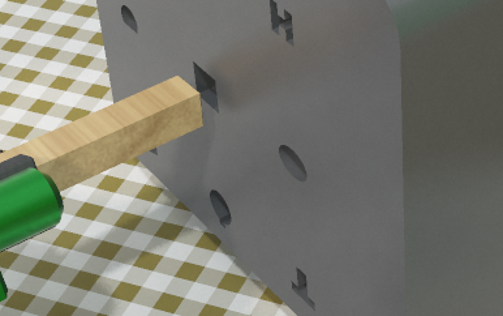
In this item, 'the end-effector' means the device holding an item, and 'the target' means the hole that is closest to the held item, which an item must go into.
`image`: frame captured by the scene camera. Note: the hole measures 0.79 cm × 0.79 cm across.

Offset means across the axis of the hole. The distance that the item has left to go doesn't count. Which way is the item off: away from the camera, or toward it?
away

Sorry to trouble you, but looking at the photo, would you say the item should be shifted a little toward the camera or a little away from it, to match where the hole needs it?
toward

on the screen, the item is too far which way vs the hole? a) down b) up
a

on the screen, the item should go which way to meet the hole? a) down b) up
b

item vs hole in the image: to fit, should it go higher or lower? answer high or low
high
